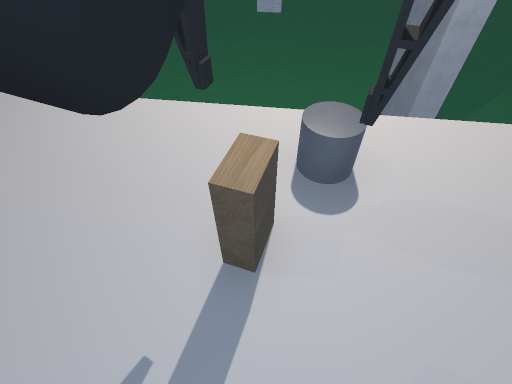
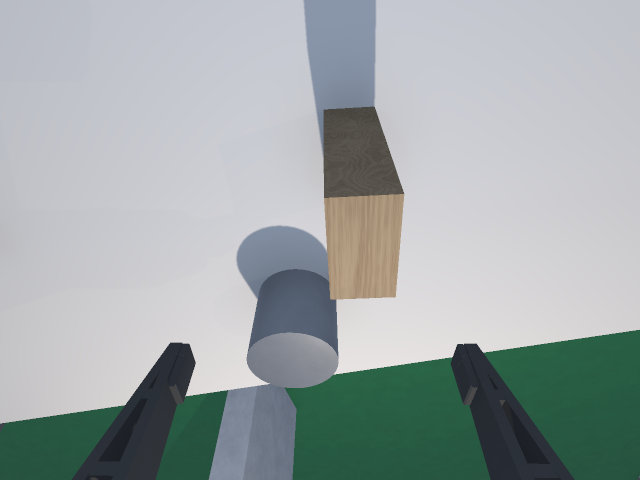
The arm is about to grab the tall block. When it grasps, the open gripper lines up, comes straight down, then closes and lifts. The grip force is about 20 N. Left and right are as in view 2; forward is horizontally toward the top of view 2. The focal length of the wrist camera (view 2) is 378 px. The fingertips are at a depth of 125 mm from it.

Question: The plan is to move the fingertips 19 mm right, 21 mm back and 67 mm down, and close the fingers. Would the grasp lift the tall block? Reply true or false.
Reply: false
